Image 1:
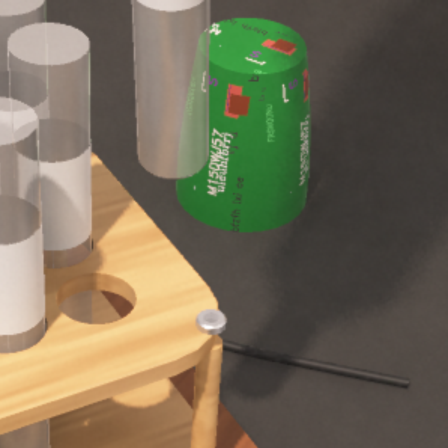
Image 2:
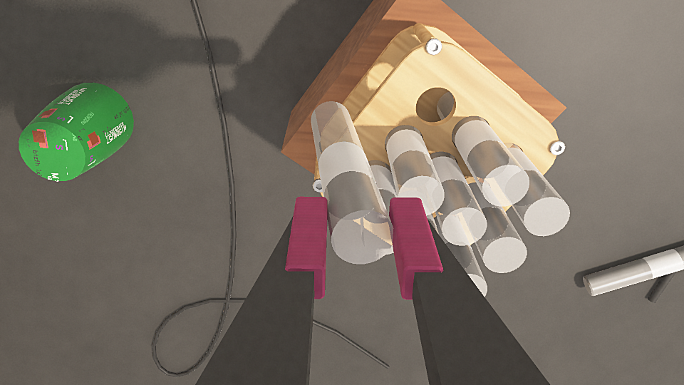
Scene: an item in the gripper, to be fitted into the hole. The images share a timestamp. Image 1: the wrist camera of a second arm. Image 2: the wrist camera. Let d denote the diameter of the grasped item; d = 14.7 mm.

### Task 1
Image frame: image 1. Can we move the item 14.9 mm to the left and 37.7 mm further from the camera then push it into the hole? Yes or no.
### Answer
No. That move goes the wrong way. Swing the item's rear end 3 deg to the right and 5 deg further from the camera, pivoting on its tip. Move the item 14.9 mm to the left and 37.7 mm nearer to the camera. Then slide it straight in.
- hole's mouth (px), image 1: [96, 298]
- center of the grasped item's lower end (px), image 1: [173, 158]
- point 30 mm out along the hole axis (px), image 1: [95, 167]
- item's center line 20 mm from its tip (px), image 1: [172, 78]
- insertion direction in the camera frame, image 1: [-0.07, 0.71, 0.70]
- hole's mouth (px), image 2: [435, 106]
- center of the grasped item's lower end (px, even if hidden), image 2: [330, 119]
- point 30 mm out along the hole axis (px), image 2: [452, 135]
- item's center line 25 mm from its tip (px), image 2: [337, 144]
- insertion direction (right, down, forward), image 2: [0.00, -0.45, 0.89]
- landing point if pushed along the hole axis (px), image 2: [330, 113]
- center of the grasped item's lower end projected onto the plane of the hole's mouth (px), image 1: [172, 185]
